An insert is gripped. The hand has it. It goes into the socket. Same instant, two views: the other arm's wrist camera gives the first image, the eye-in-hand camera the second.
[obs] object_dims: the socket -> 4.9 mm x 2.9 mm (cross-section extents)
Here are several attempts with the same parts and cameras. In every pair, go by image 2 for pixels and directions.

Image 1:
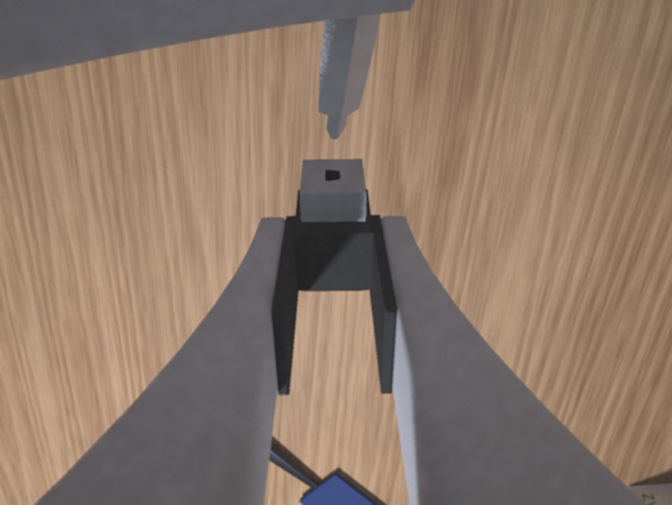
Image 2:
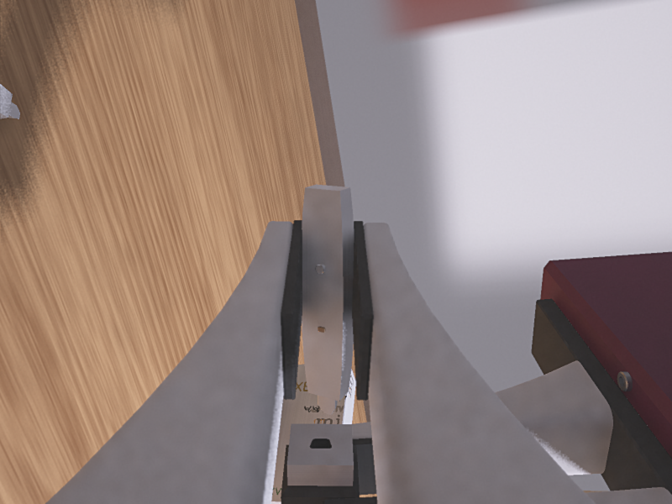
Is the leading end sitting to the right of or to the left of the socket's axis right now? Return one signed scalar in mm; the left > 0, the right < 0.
-1.7

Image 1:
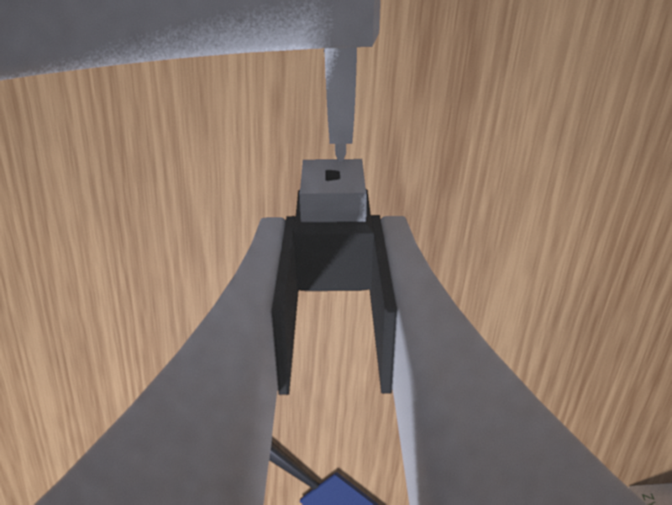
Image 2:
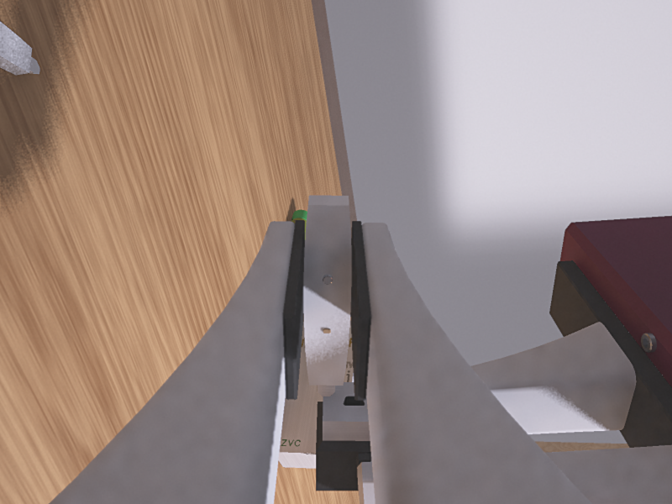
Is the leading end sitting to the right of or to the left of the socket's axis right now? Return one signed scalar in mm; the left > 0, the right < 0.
6.6

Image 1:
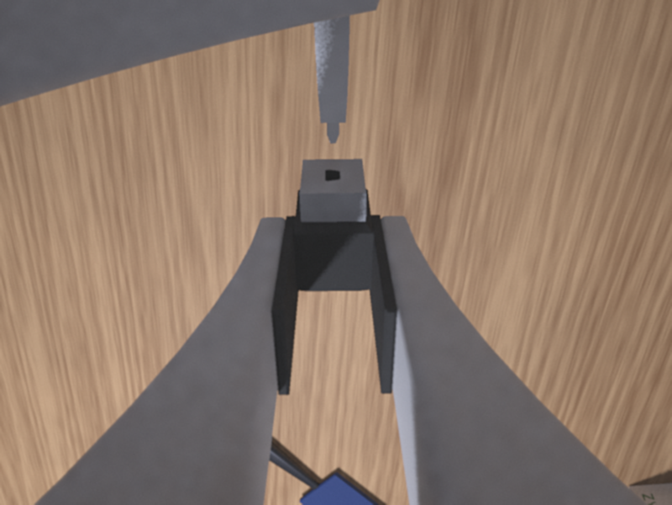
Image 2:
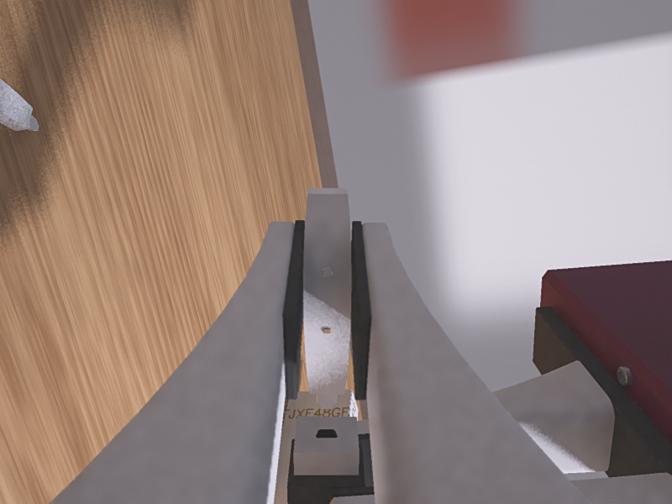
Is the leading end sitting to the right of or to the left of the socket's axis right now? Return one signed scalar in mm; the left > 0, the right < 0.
0.0

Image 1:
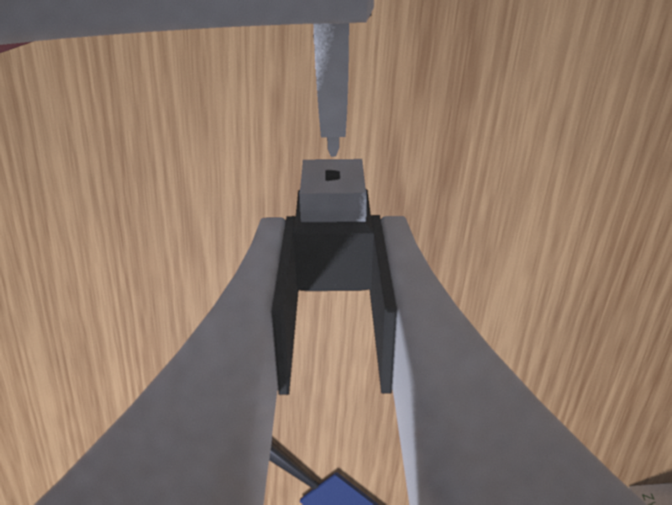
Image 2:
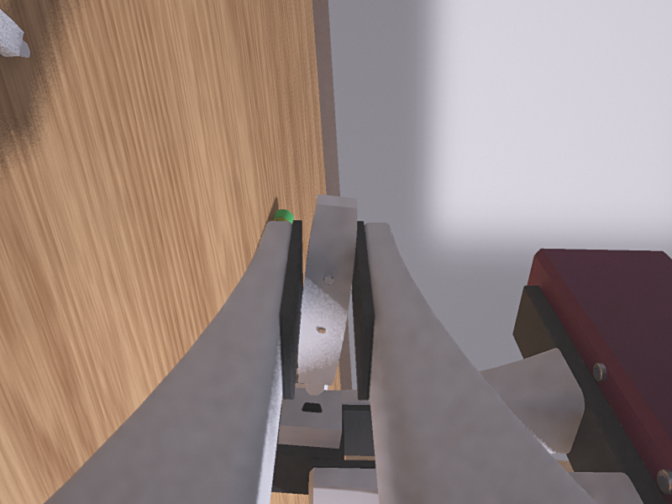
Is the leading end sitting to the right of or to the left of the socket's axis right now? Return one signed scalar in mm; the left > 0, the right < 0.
0.0

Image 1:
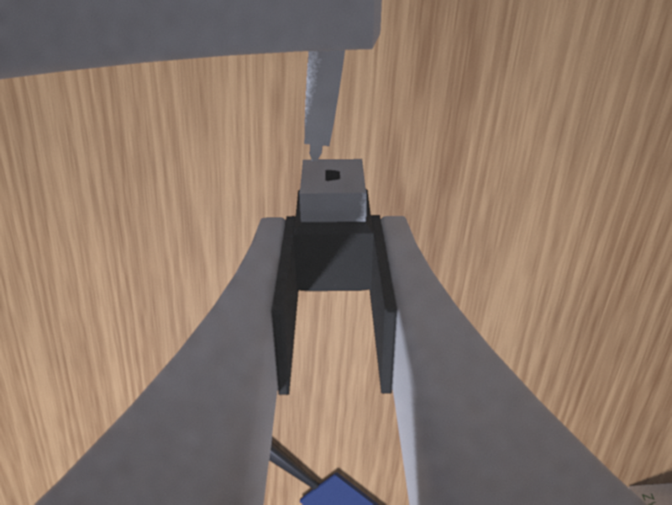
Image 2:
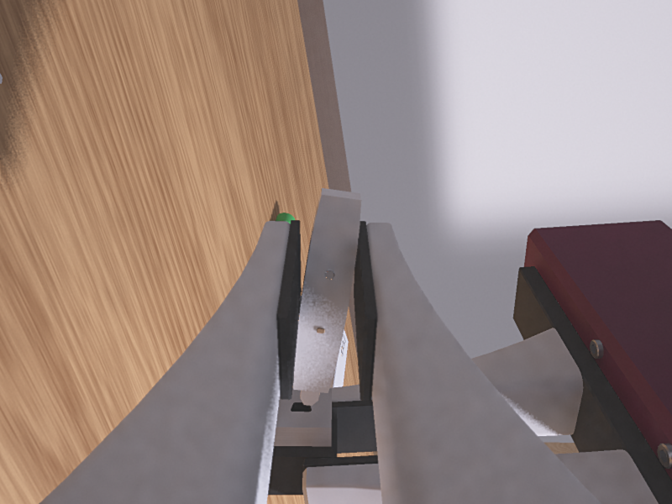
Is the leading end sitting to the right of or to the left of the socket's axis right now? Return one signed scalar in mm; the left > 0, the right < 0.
-1.6
